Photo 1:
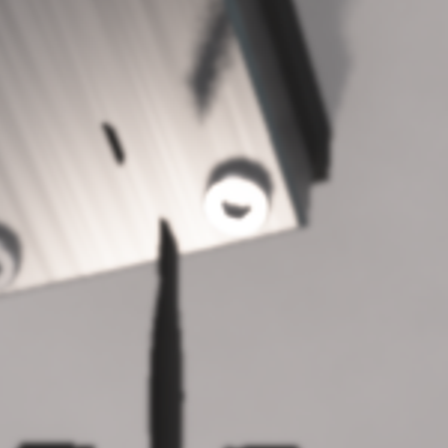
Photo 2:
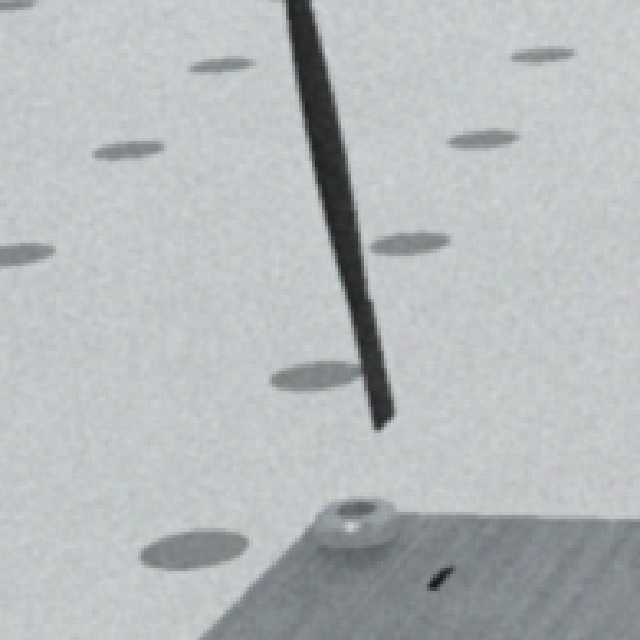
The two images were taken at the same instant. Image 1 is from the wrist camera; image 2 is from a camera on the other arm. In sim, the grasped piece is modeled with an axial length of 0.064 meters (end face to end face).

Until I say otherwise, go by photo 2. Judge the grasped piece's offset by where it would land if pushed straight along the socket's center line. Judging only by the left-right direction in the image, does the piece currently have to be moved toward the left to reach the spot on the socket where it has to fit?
No
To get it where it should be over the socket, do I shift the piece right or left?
right
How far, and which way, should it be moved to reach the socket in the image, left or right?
3 mm right
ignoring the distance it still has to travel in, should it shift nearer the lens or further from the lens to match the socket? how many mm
nearer the lens, 7 mm
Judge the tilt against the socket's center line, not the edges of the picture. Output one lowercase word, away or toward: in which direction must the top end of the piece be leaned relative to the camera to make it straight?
toward
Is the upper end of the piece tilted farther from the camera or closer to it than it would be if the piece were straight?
farther
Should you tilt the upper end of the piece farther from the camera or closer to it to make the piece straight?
closer
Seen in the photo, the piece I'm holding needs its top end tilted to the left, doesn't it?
No
